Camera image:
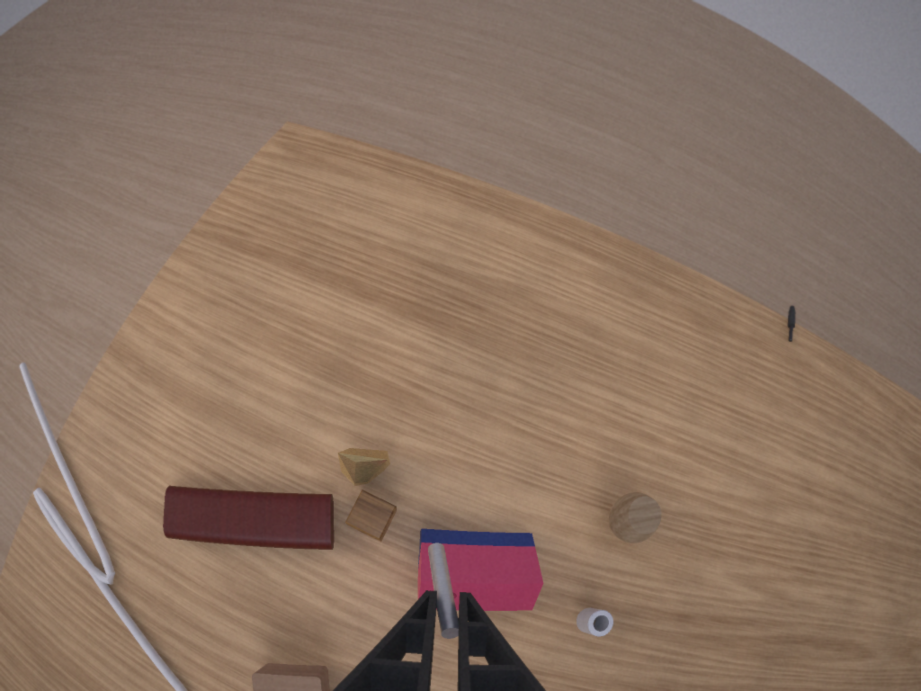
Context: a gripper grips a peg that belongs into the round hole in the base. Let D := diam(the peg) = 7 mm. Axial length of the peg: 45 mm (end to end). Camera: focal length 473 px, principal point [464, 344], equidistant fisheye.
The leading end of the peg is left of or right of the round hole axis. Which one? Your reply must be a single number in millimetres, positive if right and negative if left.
-5.4

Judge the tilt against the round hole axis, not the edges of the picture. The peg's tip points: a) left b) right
a

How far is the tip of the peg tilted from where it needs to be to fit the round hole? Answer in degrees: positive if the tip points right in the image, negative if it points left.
-5.8°

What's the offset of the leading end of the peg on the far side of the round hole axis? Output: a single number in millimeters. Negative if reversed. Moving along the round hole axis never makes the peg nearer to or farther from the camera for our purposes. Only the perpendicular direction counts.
-50.9

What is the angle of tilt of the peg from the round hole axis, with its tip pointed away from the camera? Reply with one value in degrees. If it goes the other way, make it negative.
3.9

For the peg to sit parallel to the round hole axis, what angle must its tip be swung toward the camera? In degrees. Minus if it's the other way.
3.9
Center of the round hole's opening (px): [449, 596]
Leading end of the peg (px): [436, 548]
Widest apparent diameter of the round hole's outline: 14 px
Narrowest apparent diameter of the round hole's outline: 8 px
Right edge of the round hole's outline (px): [456, 595]
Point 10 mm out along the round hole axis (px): [450, 611]
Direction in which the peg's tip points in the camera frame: [-0.16, -0.35, 0.92]
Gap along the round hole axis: 10.7 mm
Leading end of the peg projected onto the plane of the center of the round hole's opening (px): [435, 530]
